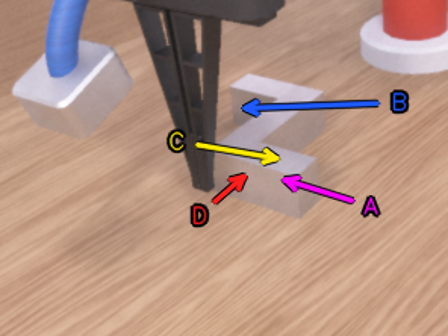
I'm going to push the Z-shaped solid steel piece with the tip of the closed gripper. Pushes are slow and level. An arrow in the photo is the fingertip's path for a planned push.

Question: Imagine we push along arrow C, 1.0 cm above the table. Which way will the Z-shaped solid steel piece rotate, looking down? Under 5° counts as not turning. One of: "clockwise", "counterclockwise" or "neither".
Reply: counterclockwise
